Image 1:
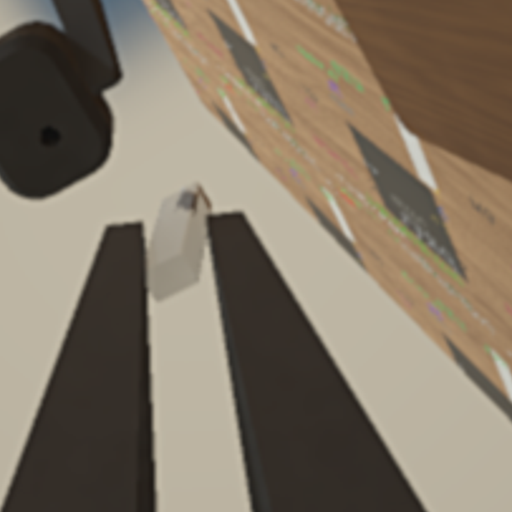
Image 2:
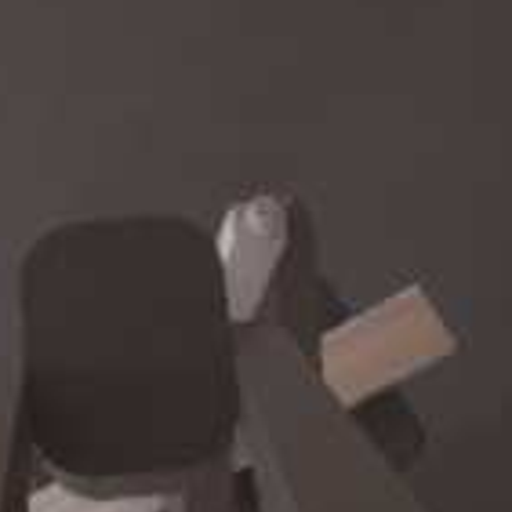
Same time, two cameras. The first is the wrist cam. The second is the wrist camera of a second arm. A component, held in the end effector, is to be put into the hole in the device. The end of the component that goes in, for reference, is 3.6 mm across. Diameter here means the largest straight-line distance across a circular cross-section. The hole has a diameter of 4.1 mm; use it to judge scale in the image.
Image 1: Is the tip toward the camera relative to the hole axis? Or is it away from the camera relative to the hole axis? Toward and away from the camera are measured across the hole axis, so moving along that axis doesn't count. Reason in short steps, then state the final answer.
Image 1: tip at (189, 193), hole at (50, 136)
Image 2: tip at (265, 207), hole at (143, 348)
Let g be the gap along the axis, d the offset away from image 1's camera, and s the offset to the right in image 1
s ≈ 26.1 mm
In image 1 it looks 2.9 mm out along the axis: 0.31 g + 0.92 d - 0.23 s = 2.9
In image 2 it looks -17.1 mm out along the axis: 0.29 g - 0.81 d - 0.51 s = -17.1
Solving: g = 7.2 mm, d = 7.3 mm
Final answer: away
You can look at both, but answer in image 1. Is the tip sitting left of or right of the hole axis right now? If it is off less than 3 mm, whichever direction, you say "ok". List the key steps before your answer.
Tip at (189, 193), hole at (50, 136)
Gap along the axis ≈ 7.1 mm
Pushed straight in, it lands at (187, 180)
Its miss has a component of 139.7 px right
Scale that way ≈ 5.36 px/mm
Offset = 139.7 / 5.36 = 26.1 mm
Final answer: right
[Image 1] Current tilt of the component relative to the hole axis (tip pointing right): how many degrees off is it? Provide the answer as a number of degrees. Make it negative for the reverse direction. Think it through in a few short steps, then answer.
Tip at (189, 193)
30 mm back along its center line: (172, 265)
If it were straight, that would be at (200, 263)
The difference has a component of 27.8 px left
At about 6.55 px/mm, that's 27.8 / 6.55 = 4.2 mm
Its tail end leans asin(4.2 / 30) = 8° that way, so its tip points right
Final answer: 8
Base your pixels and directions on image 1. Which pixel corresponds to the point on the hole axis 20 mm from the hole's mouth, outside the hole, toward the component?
(39, 172)
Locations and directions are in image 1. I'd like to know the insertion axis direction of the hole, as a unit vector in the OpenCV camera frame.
[-0.05, -0.33, 0.94]
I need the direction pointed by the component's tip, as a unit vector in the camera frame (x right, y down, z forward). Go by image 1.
[0.09, -0.34, 0.93]
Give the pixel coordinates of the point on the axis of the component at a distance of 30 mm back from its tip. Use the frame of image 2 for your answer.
(230, 294)
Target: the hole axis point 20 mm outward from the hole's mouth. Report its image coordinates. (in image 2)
(148, 390)
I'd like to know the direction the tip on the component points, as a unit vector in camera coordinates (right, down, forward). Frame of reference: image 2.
[0.12, -0.39, -0.91]
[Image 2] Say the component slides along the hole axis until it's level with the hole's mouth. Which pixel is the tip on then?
(267, 185)
